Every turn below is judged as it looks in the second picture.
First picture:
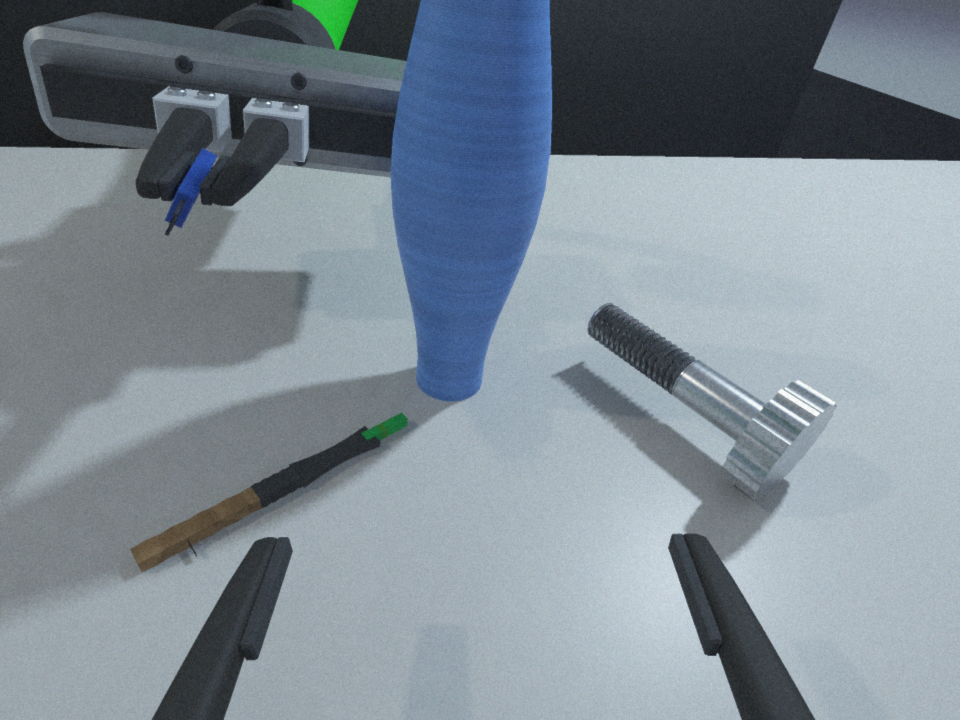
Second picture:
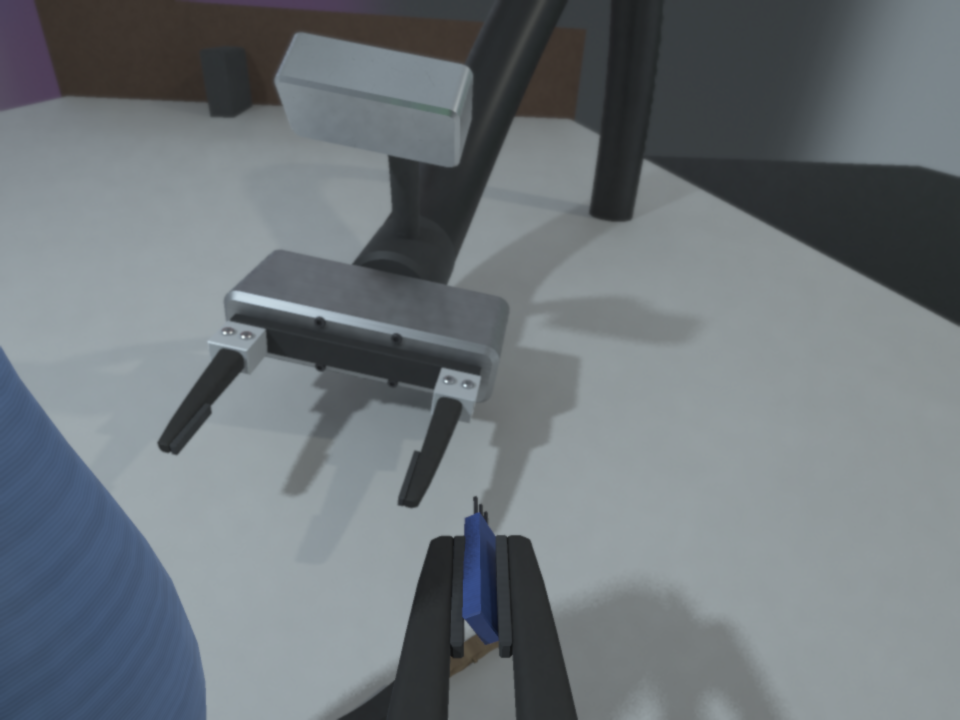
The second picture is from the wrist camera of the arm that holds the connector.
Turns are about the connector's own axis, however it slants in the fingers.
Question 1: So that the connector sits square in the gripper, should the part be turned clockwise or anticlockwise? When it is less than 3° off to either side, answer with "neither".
Clockwise

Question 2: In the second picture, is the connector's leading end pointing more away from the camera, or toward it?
Away
